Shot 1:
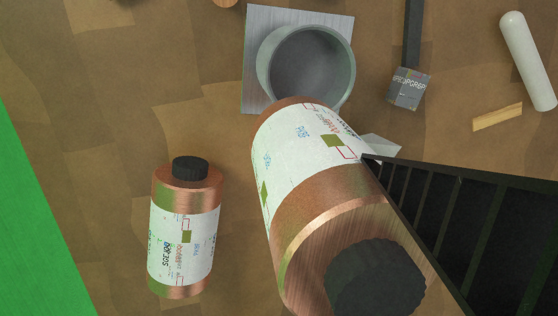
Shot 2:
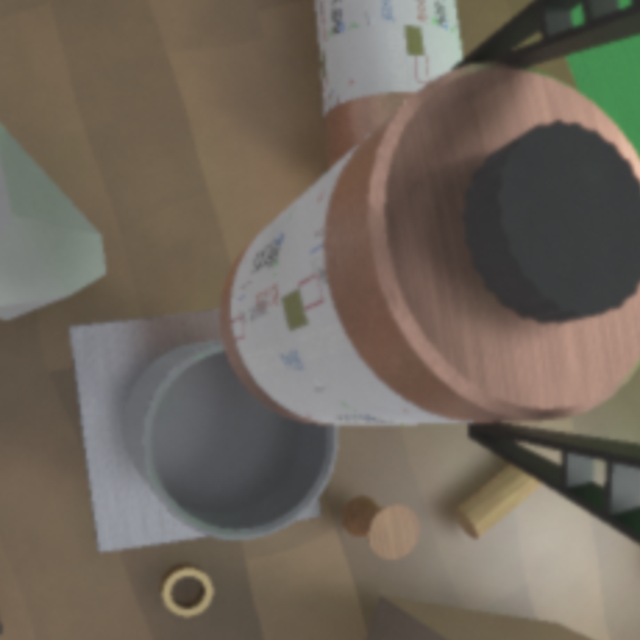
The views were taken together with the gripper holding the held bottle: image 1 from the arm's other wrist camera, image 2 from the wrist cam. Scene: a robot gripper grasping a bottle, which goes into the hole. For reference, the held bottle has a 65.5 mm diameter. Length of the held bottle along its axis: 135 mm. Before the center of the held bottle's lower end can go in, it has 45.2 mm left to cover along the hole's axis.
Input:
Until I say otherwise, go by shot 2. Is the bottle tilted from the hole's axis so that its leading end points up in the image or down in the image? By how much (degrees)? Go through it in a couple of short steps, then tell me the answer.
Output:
Leading end at x=319, y=319
50 mm back along its center line: x=382, y=295
If it were straight, that would be at x=384, y=310
The difference has a component of 14.9 px up in the image
At about 3.89 px/mm, that's 14.9 / 3.89 = 3.8 mm
Its back end leans asin(3.8 / 50) = 4° that way, so its leading end points down in the image
=> Down, 4 deg
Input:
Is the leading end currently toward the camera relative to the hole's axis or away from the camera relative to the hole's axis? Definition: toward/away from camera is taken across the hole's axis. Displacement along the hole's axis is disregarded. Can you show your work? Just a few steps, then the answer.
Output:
Shot 2: leading end at x=319, y=319, hole at x=242, y=440
Shot 1: leading end at x=295, y=140, hole at x=312, y=75
Let g be the gap along the axis, d the offset away from shot 2's camera, and s the offset downward in shot 2
s ≈ -43.7 mm
In shot 2 it looks 7.7 mm out along the axis: 0.26 g + 0.93 d + 0.27 s = 7.7
In shot 1 it looks 10.6 mm out along the axis: 0.3 g - 0.95 d - 0.12 s = 10.6
Solving: g = 44.7 mm, d = 8.5 mm
=> Away
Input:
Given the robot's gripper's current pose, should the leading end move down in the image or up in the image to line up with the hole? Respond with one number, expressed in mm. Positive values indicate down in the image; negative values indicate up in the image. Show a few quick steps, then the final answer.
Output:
Leading end at x=319, y=319, hole at x=242, y=440
Gap along the axis ≈ 45.2 mm
Pushed straight in, it lands at x=279, y=325
Its miss has a component of 119.4 px up in the image
Scale that way ≈ 2.73 px/mm
Offset = 119.4 / 2.73 = 43.7 mm
=> +43.7
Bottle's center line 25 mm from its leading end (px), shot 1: x=304, y=156
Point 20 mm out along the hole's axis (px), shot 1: x=319, y=78
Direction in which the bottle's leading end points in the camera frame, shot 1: [-0.18, -0.44, 0.88]
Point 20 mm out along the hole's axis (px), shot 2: x=257, y=446
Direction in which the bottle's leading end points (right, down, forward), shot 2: [-0.16, 0.13, 0.98]
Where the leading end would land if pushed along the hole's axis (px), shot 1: x=283, y=123
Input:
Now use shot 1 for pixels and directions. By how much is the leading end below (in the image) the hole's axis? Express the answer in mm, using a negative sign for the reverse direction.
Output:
+38.2
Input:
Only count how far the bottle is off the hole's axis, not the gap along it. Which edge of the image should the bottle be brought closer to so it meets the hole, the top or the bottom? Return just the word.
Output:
top
